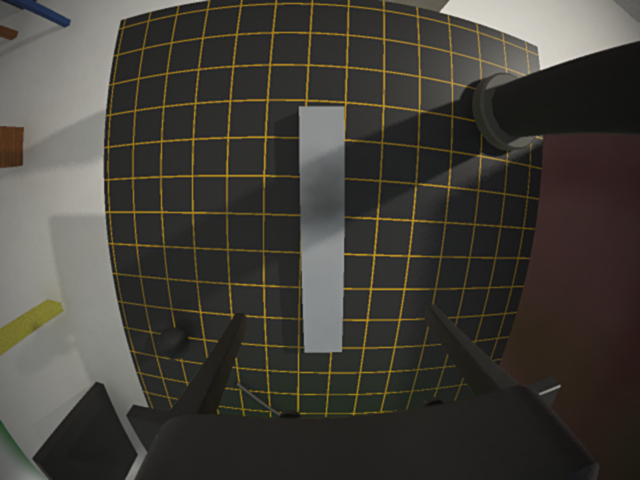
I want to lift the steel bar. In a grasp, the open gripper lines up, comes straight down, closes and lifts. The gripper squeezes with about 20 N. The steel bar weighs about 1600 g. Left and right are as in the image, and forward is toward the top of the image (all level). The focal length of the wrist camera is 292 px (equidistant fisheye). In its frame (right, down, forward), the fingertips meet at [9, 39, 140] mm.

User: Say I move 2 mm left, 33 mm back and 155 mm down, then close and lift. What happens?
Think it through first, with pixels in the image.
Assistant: Open fingertips: [278, 276] and [366, 273]
Their height above the table: 7 mm
Way in: clear.
The fingers overlap it by 13 mm from their tips.
Width at the pads: 41 mm
Once gripped, the pads press on it head-on.
Weight: about 1600 g
Center of mass: [322, 238], 40 mm horizontally from the middle of where it's gripped
That's more twist than the pads can resist.
Answer: It swings in the fingers, since they grip too far from its center of mass.

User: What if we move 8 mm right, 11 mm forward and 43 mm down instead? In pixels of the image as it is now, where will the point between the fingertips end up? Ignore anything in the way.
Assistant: [345, 270]

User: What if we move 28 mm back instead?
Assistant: [336, 363]

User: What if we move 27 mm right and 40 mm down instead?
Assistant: [375, 287]

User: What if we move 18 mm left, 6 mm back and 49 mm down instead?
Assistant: [303, 292]

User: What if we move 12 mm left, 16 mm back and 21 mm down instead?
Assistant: [313, 326]

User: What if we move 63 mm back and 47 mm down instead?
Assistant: [330, 362]

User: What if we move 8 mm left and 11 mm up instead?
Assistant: [323, 331]

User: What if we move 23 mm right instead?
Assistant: [383, 317]
